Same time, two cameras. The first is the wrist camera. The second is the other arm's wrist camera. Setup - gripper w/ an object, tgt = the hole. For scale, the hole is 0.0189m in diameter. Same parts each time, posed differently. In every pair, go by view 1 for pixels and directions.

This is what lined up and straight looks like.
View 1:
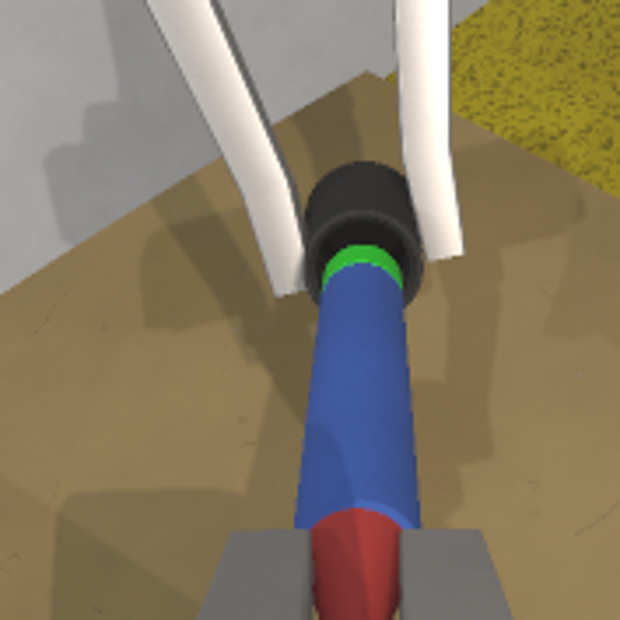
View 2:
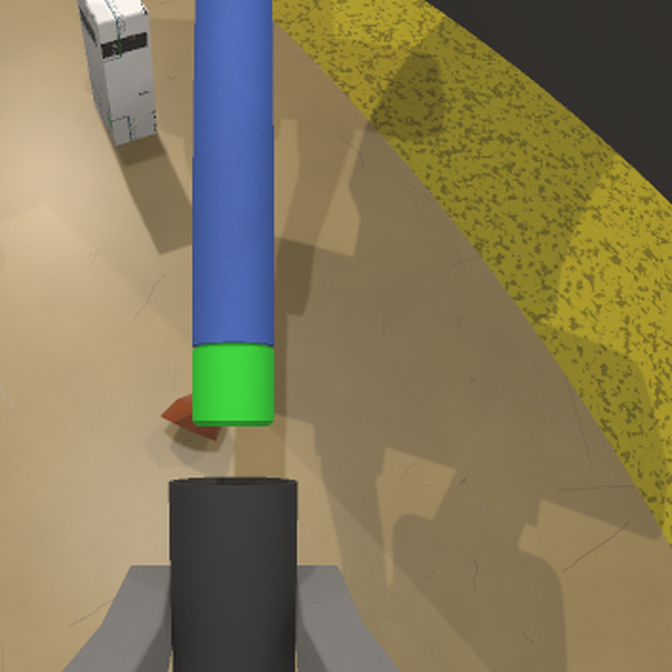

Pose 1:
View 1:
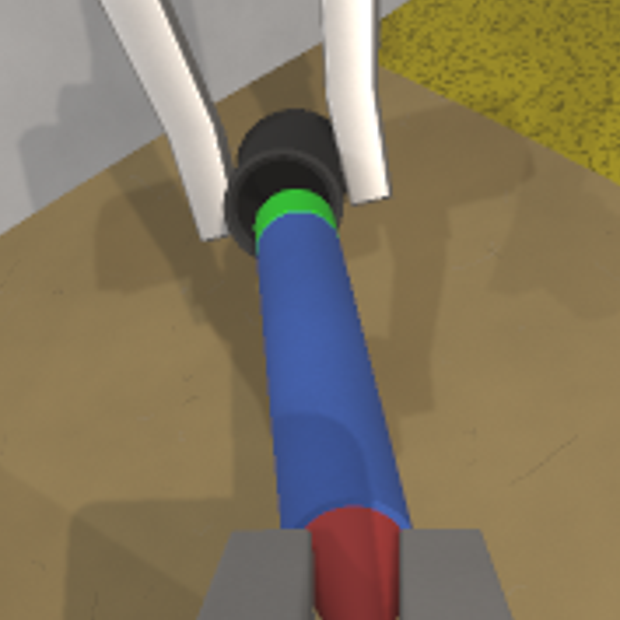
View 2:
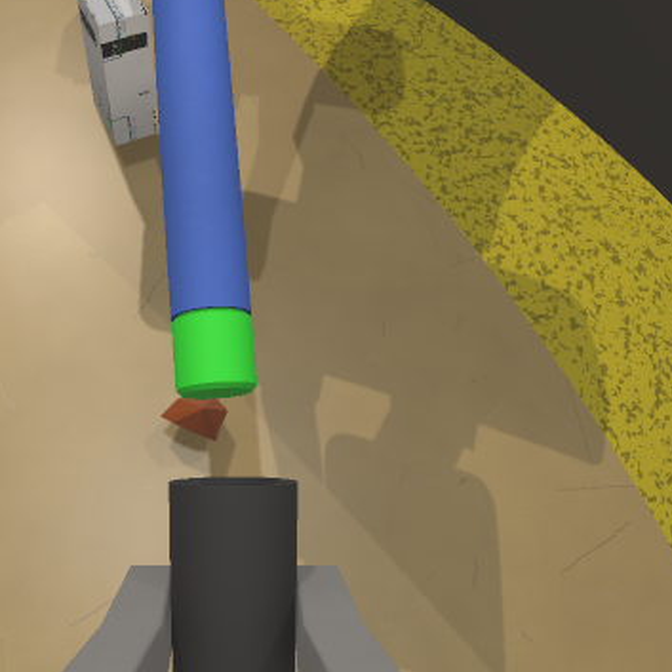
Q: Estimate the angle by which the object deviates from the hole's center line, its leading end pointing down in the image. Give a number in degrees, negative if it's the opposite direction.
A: -5
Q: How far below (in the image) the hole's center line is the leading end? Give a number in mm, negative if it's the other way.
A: 0
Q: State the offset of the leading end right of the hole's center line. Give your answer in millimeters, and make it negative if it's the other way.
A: 3
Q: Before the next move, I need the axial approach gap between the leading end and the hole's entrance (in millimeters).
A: 16 mm

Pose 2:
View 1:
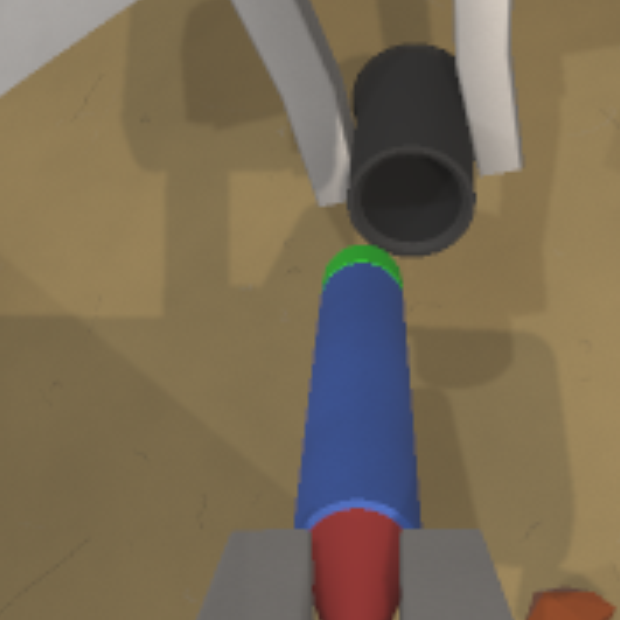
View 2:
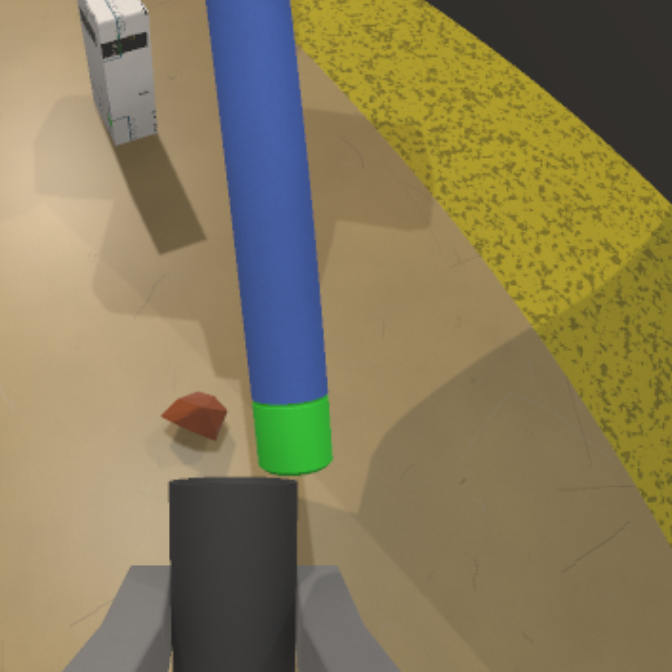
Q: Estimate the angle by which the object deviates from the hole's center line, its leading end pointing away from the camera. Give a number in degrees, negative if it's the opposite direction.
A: 17
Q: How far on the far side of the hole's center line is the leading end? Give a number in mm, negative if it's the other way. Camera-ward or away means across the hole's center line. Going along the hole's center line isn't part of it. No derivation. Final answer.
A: 17
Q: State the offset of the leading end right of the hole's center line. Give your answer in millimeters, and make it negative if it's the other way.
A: -8
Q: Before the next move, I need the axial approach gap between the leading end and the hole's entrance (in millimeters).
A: 2 mm

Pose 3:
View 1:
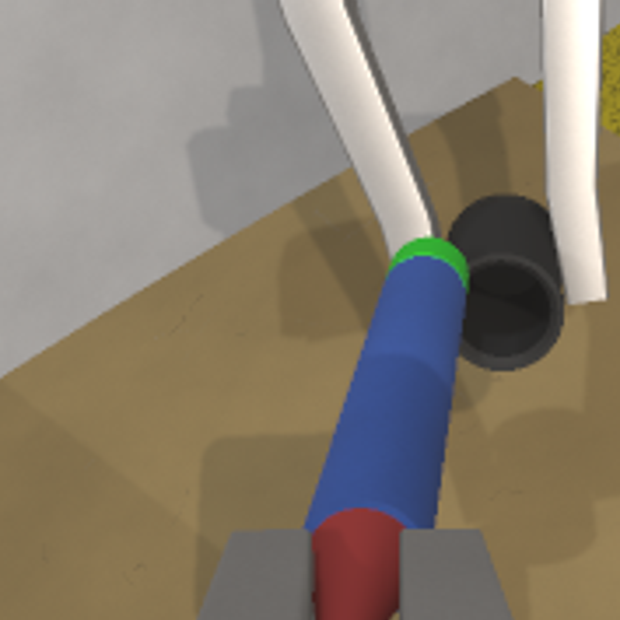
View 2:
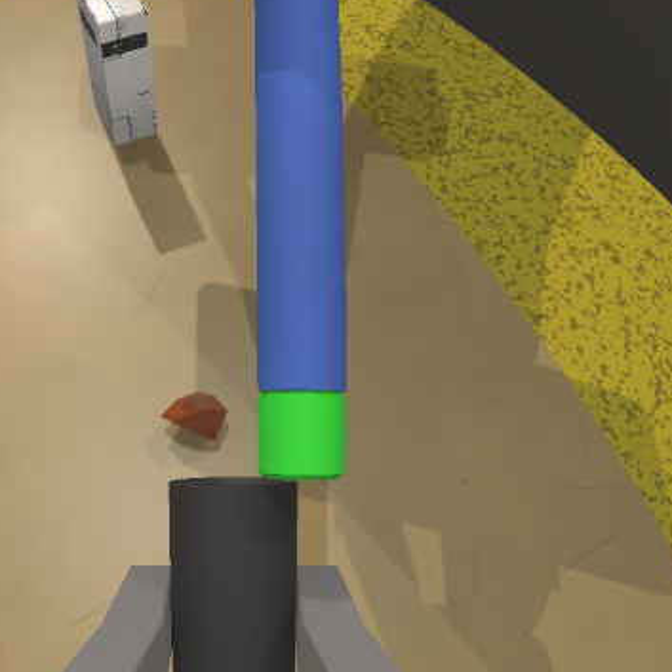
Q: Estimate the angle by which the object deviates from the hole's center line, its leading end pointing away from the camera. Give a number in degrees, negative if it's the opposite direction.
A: 0
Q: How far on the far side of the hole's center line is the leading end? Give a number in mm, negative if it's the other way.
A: -6
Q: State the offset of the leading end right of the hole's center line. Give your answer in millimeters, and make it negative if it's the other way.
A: -15
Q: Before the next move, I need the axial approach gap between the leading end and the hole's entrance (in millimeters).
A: 1 mm

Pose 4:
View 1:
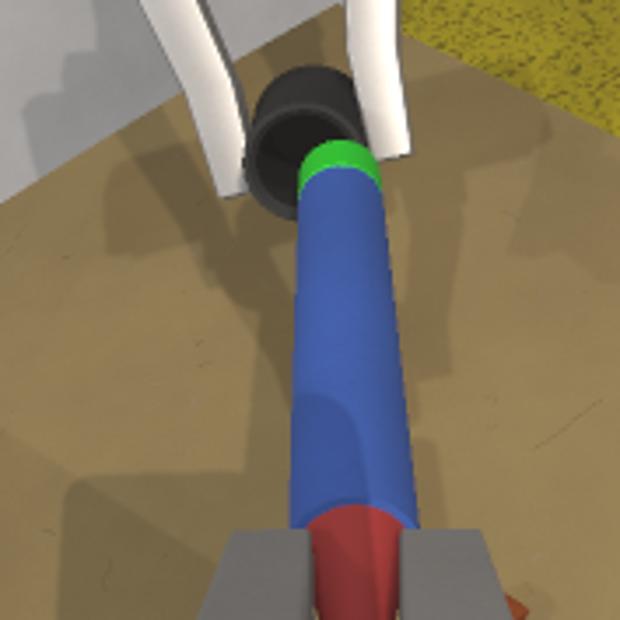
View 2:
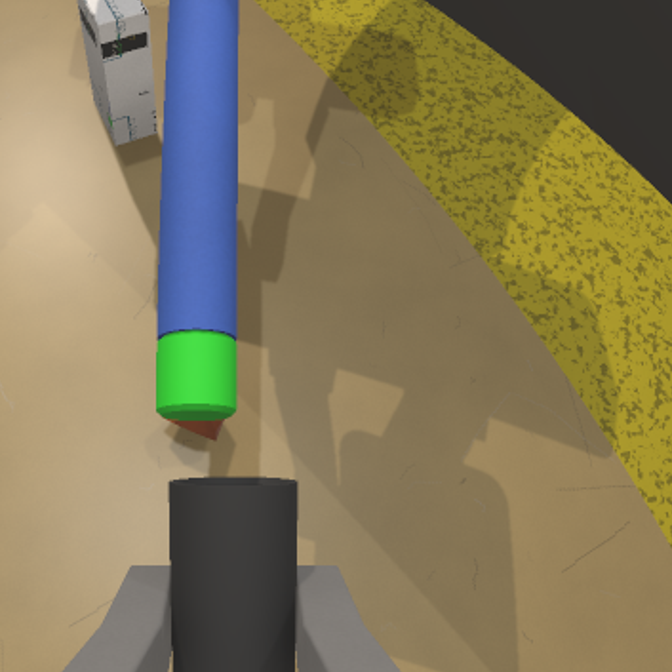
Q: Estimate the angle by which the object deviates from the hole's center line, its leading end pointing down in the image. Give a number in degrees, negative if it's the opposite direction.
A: -8
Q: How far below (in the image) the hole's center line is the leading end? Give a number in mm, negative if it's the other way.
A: 0
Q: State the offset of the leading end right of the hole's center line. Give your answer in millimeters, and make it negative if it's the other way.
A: 7
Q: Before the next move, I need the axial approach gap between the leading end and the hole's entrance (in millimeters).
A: 12 mm
